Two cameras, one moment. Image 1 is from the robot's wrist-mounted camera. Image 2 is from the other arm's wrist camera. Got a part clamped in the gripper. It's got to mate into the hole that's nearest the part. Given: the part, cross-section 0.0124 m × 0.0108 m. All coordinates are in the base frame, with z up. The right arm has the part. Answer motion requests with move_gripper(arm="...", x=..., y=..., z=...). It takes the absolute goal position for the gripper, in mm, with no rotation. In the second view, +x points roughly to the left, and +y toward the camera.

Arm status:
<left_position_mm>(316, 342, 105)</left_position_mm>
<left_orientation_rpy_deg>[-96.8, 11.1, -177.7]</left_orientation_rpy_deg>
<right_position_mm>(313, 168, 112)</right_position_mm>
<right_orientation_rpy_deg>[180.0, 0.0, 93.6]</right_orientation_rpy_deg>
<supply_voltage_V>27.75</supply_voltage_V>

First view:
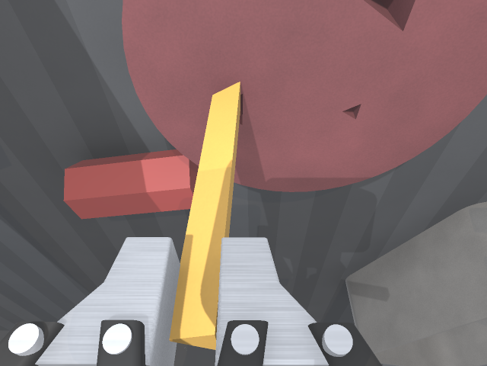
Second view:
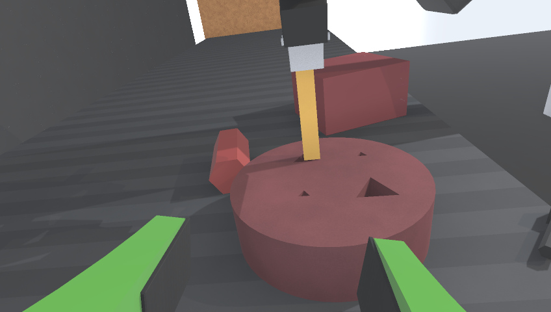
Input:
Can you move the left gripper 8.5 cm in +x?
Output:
move_gripper(arm="left", x=401, y=342, z=105)
